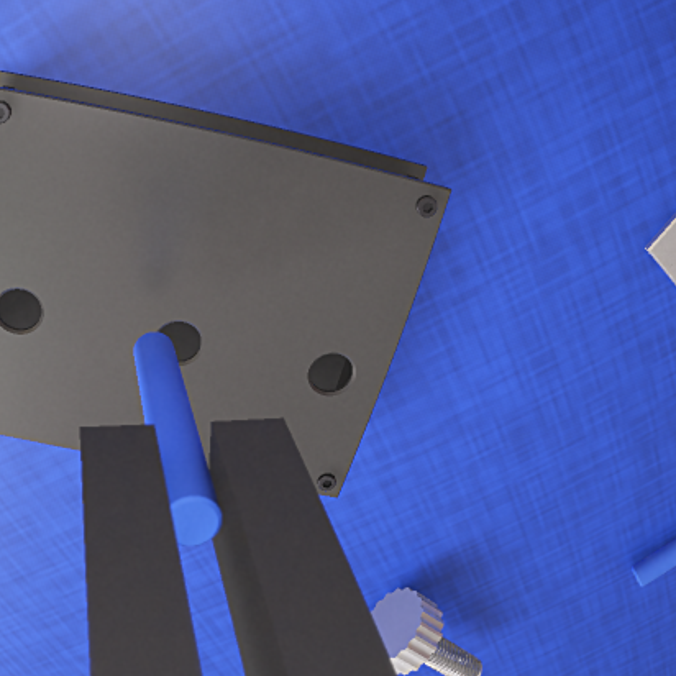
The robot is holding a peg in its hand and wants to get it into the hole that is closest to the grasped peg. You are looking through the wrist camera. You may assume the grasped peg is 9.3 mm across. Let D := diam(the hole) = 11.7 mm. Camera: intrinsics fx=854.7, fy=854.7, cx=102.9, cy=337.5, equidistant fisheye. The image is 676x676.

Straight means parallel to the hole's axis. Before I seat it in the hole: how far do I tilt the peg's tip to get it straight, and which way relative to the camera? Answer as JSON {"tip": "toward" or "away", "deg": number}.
{"tip": "toward", "deg": 6}

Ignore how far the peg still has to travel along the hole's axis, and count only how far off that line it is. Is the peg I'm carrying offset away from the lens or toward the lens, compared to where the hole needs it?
It's offset toward the lens.

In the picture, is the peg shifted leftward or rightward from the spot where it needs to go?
It's shifted leftward.

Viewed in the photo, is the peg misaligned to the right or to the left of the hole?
Left

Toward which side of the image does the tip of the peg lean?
Left

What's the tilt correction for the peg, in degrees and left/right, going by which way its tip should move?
6° right

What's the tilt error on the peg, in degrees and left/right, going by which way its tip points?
6° left
